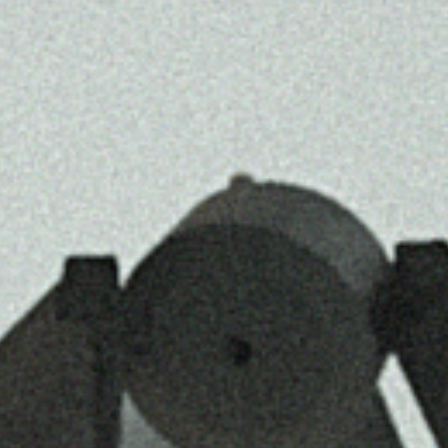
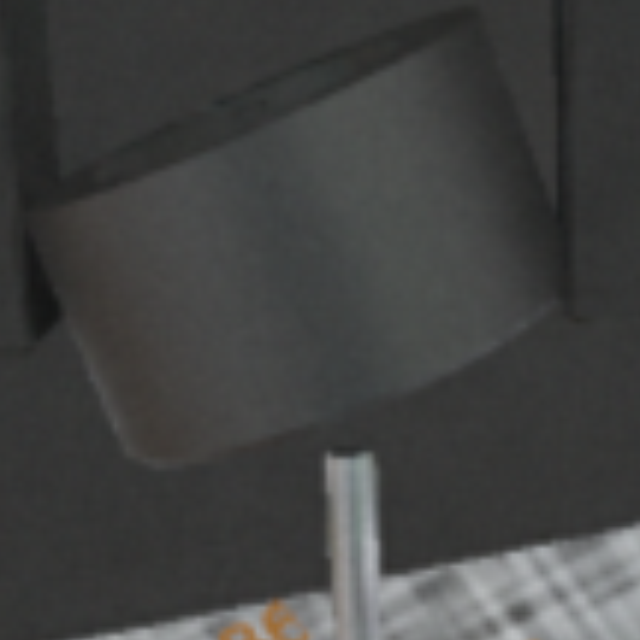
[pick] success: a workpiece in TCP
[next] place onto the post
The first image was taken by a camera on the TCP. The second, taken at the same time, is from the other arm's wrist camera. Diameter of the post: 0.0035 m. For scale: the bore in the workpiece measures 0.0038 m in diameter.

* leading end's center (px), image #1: [276, 297]
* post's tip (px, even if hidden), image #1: [274, 305]
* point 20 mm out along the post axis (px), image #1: [287, 357]
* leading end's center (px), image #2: [347, 366]
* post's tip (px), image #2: [349, 451]
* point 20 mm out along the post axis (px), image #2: [337, 171]
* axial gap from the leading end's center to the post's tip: 6 mm
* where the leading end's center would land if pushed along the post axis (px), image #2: [350, 441]
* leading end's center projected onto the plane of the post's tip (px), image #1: [272, 284]
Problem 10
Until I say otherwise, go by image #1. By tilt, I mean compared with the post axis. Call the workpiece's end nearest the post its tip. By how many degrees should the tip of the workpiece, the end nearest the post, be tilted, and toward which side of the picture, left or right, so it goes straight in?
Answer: 19° to the left
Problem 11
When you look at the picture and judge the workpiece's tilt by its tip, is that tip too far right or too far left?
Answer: The tip is too far right.
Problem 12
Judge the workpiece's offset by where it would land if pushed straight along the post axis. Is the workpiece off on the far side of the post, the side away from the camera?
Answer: No
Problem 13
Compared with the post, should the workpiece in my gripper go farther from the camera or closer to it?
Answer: It should go farther from the camera.
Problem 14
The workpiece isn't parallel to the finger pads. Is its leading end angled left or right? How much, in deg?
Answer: 19° right
